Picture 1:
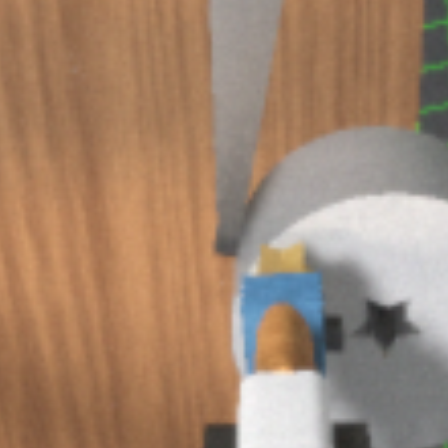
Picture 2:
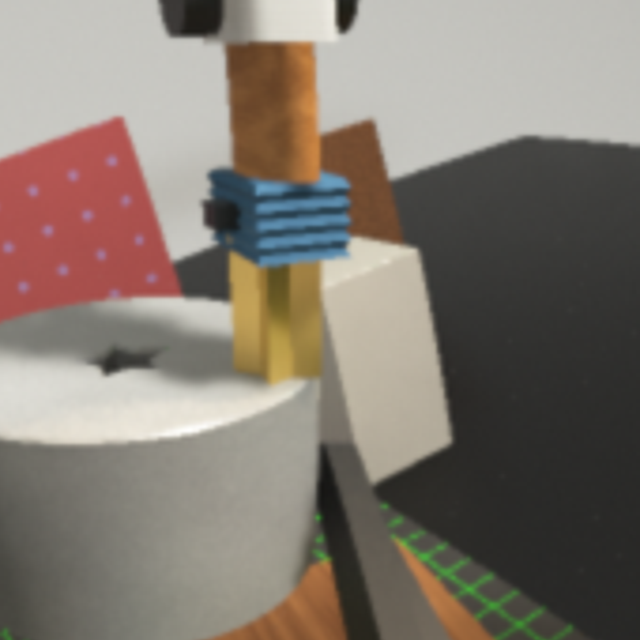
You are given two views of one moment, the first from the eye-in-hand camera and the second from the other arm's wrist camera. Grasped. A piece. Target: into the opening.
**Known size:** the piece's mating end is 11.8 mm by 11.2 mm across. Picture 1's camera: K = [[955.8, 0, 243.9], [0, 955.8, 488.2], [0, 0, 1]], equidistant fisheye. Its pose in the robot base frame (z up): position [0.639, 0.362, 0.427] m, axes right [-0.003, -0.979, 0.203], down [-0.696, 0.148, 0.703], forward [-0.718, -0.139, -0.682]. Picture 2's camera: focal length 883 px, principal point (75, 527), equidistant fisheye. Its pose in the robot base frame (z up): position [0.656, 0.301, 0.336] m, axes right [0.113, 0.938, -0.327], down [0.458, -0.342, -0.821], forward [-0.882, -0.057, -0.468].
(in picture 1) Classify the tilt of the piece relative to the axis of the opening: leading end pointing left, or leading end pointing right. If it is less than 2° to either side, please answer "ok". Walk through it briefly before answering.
Leading end at (282, 266)
30 mm back along its center line: (285, 368)
If it were straight, that would be at (285, 368)
The difference has a component of 0.0 px right
At about 6.76 px/mm, that's 0.0 / 6.76 = 0.0 mm
Its tail end leans asin(0.0 / 30) = 0° that way
Final answer: ok
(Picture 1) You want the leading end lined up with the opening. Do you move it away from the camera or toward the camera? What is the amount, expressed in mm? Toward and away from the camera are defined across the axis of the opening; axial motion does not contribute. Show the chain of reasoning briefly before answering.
Picture 1: leading end at (282, 266), opening at (387, 325)
Picture 2: leading end at (280, 370), opening at (123, 359)
Let g be the gap along the axis, d the offset away from picture 1's camera, and s the offset to the right in picture 1
s ≈ -17.3 mm
In picture 1 it looks -13.2 mm out along the axis: 0.56 g + 0.82 d + 0.07 s = -13.2
In picture 2 it looks -3.0 mm out along the axis: 0.94 g + 0.33 d - 0.09 s = -3.0
Solving: g = 0.4 mm, d = -14.9 mm
Final answer: Away, 14.9 mm
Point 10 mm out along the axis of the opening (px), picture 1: (392, 357)
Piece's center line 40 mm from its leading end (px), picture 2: (268, 63)
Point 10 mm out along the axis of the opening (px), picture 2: (117, 291)
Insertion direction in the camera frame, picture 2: [0.10, 0.86, 0.51]
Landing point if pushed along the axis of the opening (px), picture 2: (280, 371)
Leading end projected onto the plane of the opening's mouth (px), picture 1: (282, 265)
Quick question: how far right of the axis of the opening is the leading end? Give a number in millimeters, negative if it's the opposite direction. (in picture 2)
+21.4
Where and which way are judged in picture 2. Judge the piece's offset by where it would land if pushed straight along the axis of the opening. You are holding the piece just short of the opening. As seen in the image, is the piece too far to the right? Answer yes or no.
Yes
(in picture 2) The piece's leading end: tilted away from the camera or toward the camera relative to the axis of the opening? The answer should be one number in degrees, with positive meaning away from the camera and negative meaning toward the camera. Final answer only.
0
